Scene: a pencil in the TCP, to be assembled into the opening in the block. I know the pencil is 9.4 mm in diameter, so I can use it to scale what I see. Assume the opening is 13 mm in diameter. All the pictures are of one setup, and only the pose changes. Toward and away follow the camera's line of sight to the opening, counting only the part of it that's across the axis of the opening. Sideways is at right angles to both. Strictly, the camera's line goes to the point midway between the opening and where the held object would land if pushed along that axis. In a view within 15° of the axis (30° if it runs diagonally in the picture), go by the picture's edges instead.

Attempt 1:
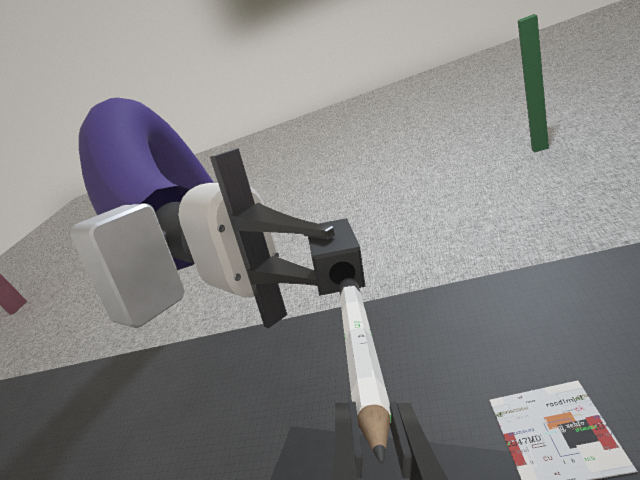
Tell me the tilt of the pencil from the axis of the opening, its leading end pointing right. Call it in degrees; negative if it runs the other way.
+2.6
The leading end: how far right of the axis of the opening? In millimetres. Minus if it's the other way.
+1
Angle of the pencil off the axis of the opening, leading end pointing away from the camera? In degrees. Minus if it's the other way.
+12.3
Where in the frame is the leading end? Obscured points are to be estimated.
(348, 286)
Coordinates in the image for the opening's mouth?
(342, 273)

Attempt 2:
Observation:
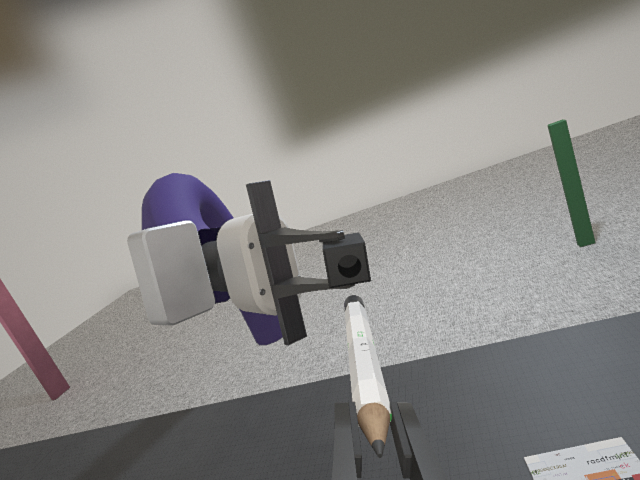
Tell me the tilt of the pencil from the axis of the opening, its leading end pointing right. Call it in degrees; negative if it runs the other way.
+1.4
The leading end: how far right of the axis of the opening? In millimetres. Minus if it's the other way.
0
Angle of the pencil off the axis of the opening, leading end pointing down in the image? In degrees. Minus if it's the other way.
+1.7
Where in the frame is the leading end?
(353, 303)
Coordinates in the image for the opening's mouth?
(349, 266)

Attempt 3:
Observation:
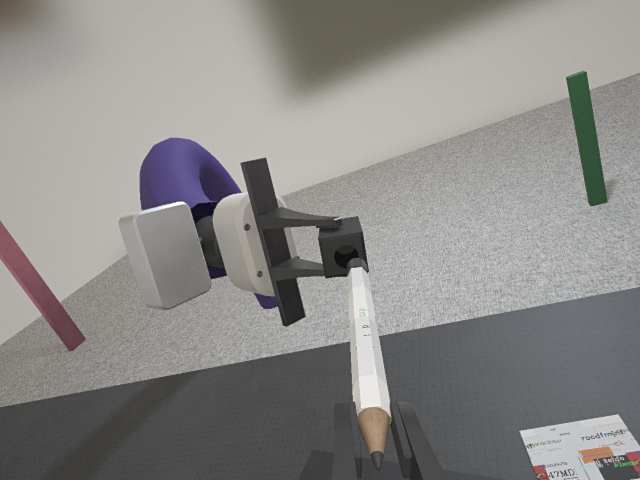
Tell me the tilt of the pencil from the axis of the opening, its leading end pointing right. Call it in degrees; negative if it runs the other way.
+1.6
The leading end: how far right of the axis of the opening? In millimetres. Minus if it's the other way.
+4
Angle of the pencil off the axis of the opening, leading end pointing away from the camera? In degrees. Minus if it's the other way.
-3.0
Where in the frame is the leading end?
(356, 266)
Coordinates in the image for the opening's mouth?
(346, 256)

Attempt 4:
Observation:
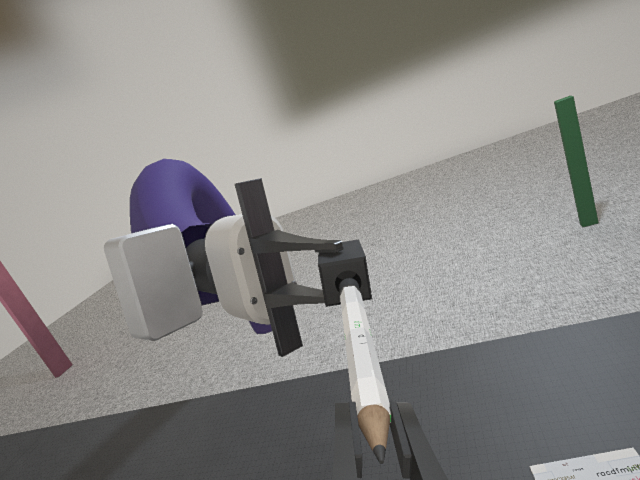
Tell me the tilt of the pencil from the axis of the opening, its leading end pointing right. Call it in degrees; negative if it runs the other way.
0.0
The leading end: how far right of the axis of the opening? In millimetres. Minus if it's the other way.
0
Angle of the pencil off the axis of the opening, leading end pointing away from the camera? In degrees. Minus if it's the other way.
0.0
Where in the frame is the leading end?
(348, 286)
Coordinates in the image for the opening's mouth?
(348, 283)

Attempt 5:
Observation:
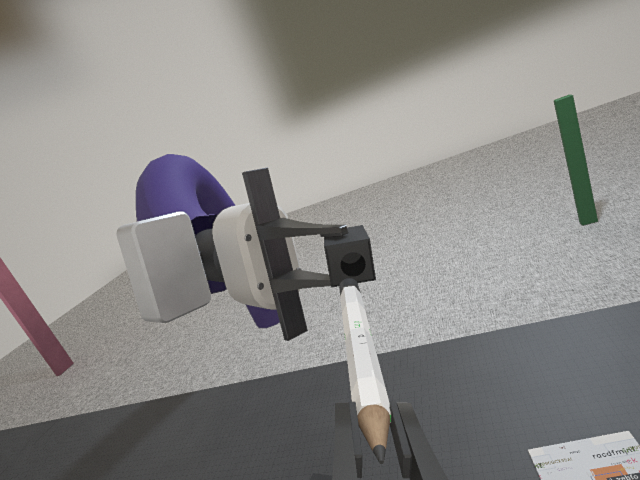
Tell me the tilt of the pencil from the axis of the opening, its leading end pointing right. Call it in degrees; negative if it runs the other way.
0.0
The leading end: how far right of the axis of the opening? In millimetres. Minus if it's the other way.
-4
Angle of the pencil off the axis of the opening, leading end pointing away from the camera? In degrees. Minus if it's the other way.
0.0
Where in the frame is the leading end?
(348, 286)
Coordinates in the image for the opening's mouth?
(353, 264)

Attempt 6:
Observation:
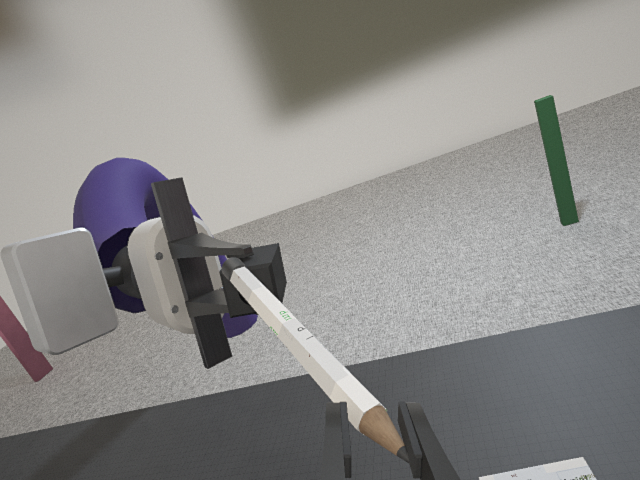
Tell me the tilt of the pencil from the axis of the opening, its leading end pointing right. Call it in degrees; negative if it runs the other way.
-31.0
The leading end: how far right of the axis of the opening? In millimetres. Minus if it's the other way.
-14
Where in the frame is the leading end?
(231, 266)
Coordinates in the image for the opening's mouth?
(252, 292)

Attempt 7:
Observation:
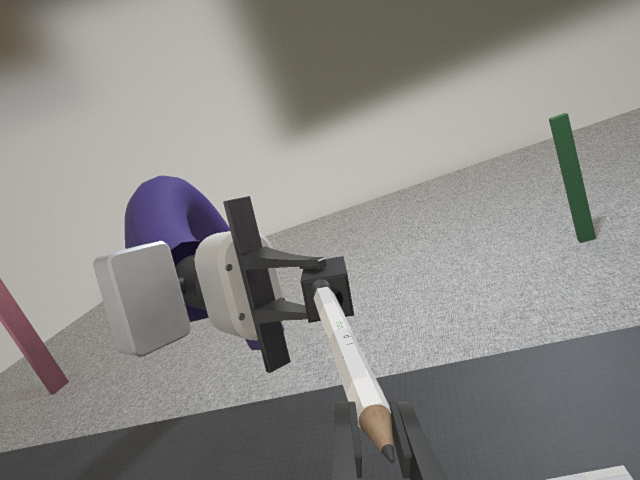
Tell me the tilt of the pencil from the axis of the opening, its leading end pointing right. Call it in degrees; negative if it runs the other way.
-8.1
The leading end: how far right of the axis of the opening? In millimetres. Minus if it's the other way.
-5
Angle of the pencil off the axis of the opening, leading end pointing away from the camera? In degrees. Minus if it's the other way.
-2.1
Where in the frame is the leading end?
(320, 288)
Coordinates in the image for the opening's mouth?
(330, 299)

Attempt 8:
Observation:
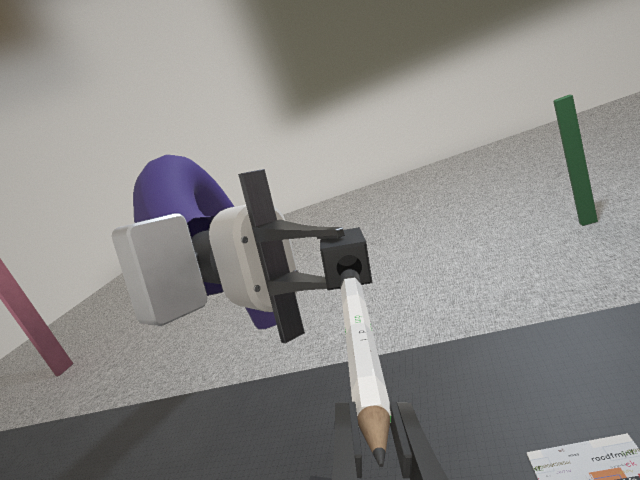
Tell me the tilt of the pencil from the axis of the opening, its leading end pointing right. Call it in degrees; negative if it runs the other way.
+0.7
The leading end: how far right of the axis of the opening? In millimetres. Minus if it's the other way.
-1
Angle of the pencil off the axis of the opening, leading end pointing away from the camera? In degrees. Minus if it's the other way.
-2.6
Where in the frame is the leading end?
(349, 278)
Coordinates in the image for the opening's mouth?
(349, 267)
